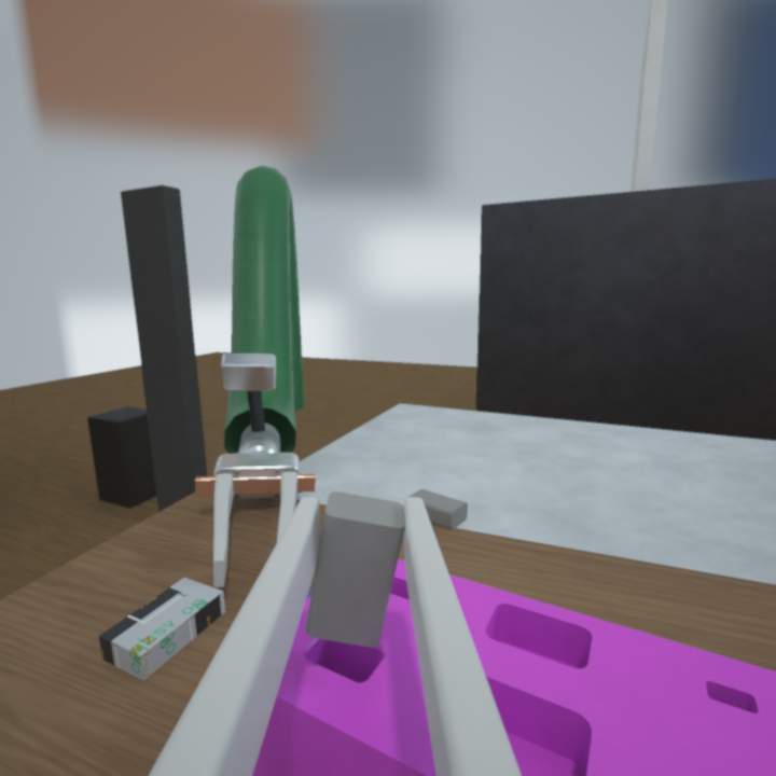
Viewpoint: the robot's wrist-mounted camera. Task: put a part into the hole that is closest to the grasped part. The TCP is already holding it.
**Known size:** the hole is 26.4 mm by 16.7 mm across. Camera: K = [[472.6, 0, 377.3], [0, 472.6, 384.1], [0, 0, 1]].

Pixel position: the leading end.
(343, 624)
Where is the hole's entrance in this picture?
(344, 652)
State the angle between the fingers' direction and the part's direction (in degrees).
92°
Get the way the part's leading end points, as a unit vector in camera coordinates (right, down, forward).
[-0.18, 0.95, 0.26]
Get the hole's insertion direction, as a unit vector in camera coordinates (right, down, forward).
[0.02, 0.98, 0.20]
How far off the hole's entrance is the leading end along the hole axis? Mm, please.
16 mm
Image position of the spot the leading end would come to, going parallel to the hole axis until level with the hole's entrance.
(345, 662)
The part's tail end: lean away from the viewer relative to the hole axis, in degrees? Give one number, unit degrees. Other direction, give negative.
-4
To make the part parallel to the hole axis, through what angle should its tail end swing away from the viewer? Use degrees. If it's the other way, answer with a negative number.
4
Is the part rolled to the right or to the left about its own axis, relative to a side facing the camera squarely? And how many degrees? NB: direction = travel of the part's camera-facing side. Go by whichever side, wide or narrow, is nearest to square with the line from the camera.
right, 3°
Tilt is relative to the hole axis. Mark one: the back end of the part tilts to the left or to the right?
right
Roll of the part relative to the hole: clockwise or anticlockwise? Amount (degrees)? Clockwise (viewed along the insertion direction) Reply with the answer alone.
anticlockwise, 28°
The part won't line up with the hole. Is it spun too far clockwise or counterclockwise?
It's spun 28° too far counterclockwise.
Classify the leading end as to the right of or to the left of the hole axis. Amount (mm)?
0 mm
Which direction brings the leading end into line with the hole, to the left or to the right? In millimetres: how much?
0 mm
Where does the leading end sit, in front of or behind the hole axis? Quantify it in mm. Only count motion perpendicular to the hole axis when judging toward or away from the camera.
in front, 5 mm
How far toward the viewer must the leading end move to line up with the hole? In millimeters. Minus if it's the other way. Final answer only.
-5
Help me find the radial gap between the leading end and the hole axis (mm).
5 mm
